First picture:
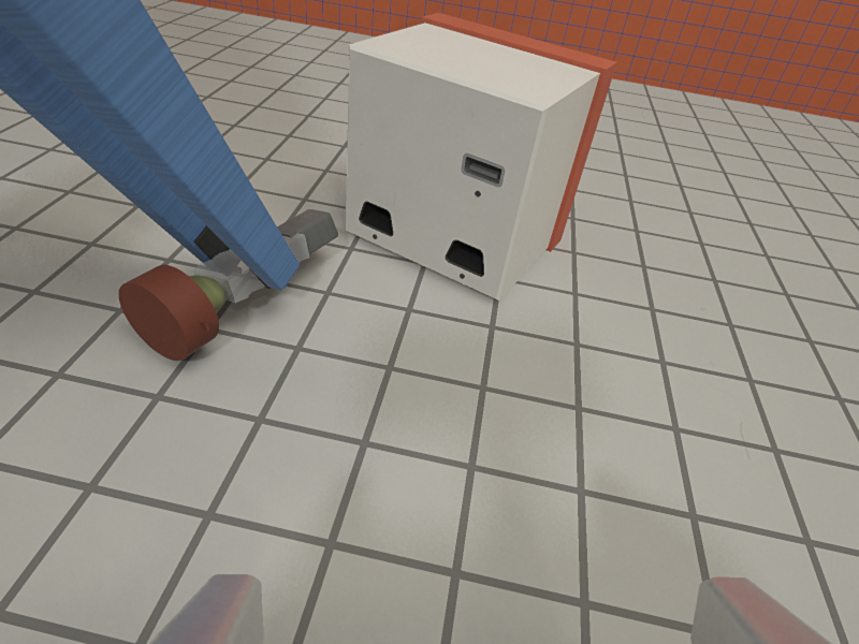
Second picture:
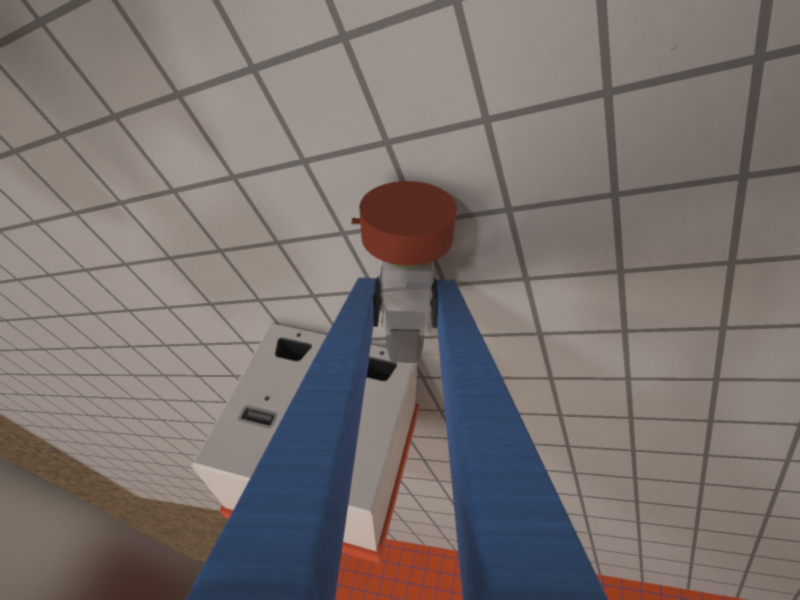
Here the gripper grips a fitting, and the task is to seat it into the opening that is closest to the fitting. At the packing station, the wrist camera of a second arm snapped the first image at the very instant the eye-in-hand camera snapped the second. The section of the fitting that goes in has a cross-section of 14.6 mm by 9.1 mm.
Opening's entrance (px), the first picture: x=376, y=217
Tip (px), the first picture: x=321, y=222
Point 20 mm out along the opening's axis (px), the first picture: x=342, y=240
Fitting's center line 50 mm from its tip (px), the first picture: x=211, y=288
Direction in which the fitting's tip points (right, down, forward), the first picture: [0.52, -0.51, 0.68]
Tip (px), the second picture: x=404, y=353
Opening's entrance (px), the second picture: x=376, y=368
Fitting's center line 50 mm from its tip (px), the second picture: x=406, y=259
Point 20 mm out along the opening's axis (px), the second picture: x=374, y=340
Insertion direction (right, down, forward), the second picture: [-0.01, 0.66, 0.75]
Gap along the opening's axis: 16.6 mm
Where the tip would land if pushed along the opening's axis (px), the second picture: x=404, y=376
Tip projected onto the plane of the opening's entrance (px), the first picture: x=350, y=204
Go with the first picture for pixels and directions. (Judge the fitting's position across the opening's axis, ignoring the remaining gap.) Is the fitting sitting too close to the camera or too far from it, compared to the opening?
Too far
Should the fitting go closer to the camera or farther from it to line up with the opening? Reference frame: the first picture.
Closer
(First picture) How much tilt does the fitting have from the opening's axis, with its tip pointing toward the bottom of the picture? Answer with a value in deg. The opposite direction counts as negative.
0
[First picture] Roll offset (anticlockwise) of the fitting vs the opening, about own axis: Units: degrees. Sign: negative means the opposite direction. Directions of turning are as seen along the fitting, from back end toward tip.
13
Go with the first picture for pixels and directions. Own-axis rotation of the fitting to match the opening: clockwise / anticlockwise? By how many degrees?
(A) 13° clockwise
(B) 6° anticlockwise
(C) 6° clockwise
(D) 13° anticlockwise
A
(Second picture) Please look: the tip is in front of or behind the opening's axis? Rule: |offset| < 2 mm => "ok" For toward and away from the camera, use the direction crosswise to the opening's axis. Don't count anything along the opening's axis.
In front
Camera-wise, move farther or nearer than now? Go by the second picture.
Farther
